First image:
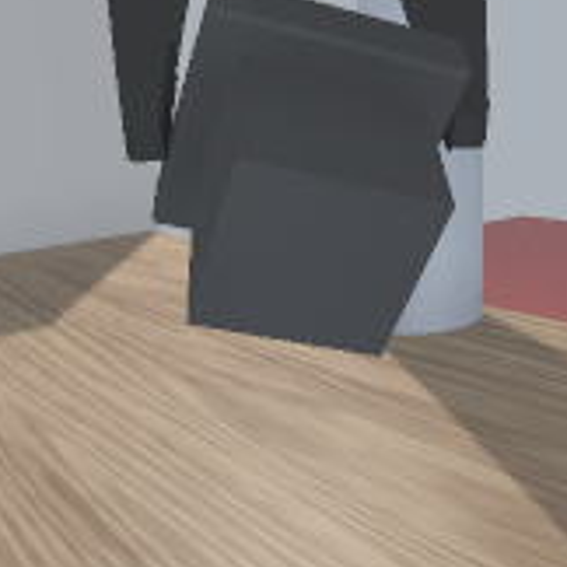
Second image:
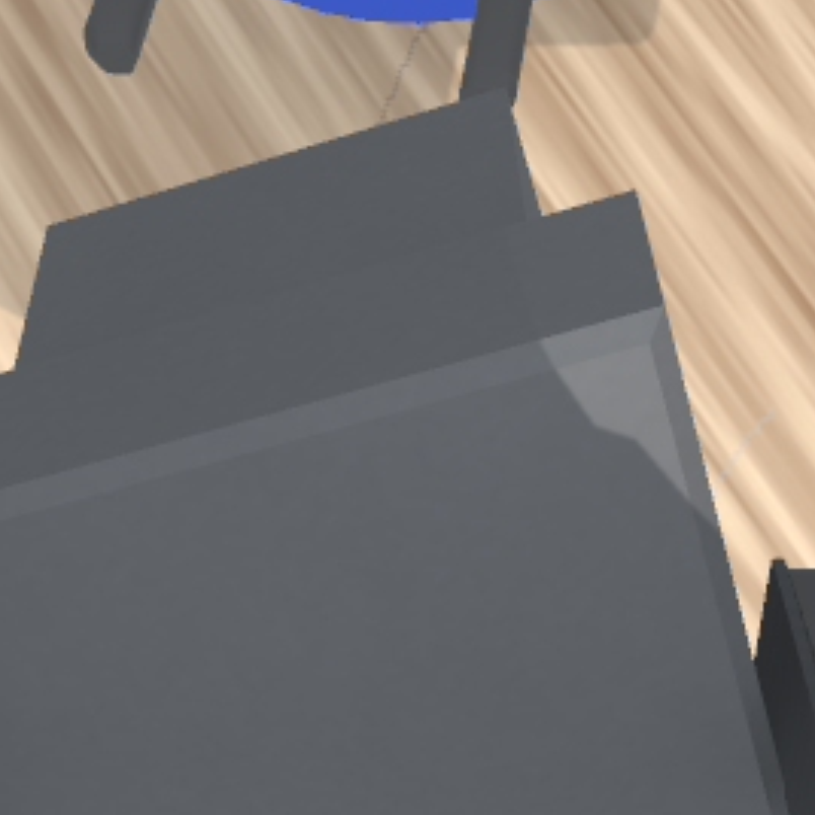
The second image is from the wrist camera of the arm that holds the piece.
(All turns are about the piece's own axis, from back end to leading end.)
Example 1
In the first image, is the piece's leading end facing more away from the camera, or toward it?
toward

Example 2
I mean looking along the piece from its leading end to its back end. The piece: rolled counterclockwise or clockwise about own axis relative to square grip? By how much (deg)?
clockwise, 18°
